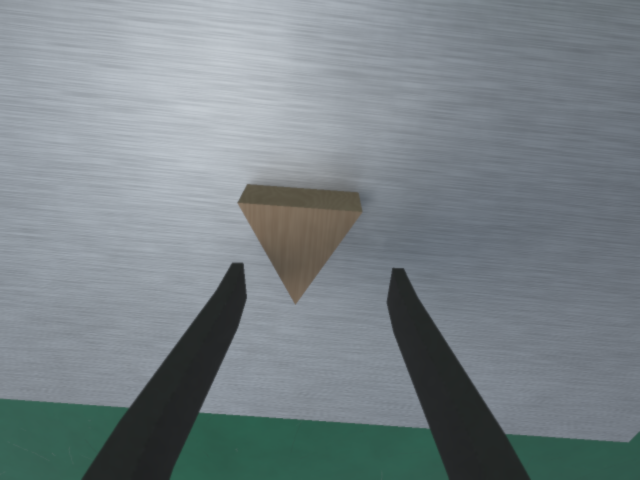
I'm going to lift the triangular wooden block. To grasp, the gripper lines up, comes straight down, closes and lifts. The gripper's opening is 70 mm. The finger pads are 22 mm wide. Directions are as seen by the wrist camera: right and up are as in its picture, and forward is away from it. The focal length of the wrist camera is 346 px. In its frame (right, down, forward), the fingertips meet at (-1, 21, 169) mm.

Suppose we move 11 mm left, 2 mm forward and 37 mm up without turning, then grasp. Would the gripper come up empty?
No.
